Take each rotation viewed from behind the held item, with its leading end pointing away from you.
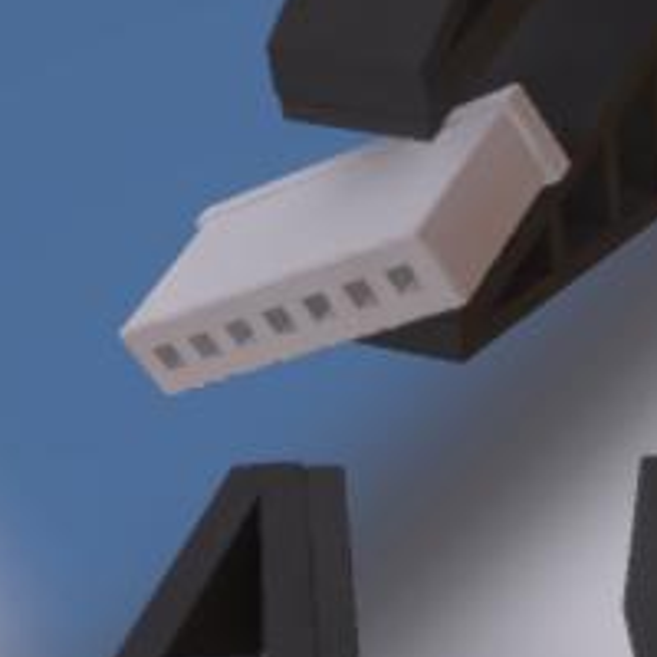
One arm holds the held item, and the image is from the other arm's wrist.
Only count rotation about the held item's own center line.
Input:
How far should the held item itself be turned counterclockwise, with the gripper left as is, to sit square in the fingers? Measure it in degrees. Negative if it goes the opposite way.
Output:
29
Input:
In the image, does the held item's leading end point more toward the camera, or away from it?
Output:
toward
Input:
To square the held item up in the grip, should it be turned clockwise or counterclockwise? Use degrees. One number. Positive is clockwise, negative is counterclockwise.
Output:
-29
